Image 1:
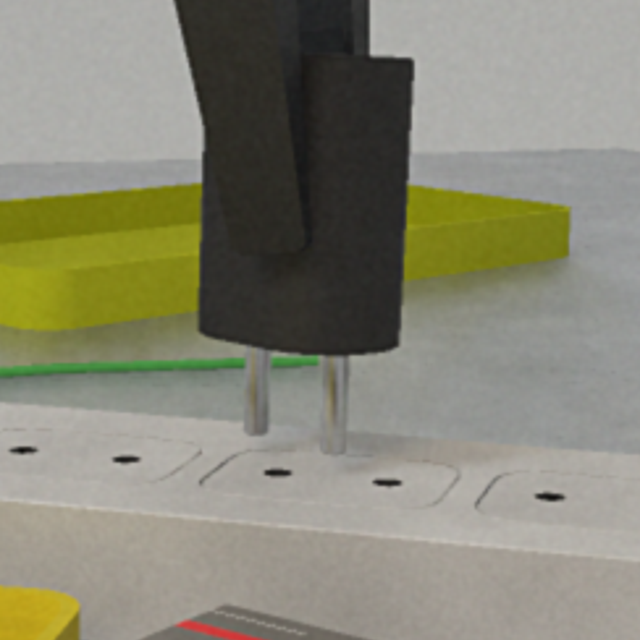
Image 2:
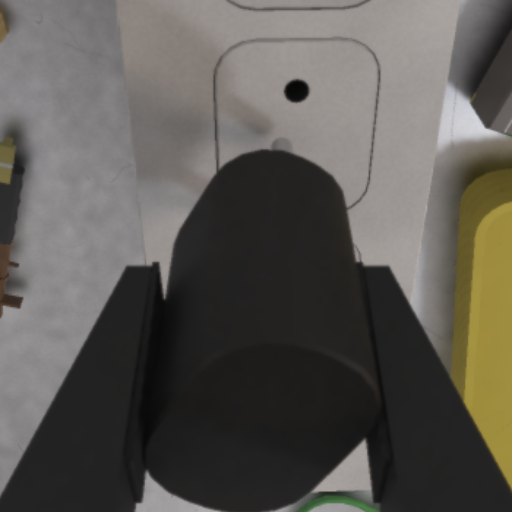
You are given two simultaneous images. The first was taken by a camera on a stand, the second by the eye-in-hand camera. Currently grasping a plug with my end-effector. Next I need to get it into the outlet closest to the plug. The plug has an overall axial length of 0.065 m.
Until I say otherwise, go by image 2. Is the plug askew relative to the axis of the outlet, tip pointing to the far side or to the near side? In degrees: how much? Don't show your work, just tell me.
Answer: Far side, 1.0 deg
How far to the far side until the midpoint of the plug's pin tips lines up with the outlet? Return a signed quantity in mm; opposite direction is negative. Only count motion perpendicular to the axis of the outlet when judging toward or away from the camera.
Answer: -8.0
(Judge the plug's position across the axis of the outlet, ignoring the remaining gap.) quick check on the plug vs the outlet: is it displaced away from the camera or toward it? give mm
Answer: away from the camera, 8.0 mm
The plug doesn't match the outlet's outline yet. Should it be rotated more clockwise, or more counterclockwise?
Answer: It should be rotated more counterclockwise.
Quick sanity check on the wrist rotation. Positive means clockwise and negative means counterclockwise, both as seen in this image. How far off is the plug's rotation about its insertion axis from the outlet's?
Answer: 30.1°
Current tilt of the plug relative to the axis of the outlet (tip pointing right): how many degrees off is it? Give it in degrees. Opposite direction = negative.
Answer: 2.5
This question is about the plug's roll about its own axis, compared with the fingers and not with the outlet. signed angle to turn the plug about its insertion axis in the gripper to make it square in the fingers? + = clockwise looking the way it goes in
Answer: -30.1°
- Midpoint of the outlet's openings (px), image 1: (332, 477)
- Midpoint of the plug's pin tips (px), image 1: (293, 443)
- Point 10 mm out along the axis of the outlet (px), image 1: (333, 419)
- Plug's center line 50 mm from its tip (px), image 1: (305, 148)
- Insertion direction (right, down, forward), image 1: [-0.02, 0.96, 0.27]
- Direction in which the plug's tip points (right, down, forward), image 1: [-0.04, 0.97, 0.23]
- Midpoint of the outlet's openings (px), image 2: (295, 133)
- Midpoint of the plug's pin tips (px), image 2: (257, 181)
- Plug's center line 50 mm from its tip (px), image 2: (258, 354)
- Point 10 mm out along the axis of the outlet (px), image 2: (299, 158)
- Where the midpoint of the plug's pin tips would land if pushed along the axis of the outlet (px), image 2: (257, 172)
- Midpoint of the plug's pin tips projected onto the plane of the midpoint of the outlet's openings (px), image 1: (293, 462)
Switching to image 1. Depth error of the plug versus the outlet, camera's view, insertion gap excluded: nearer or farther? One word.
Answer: farther
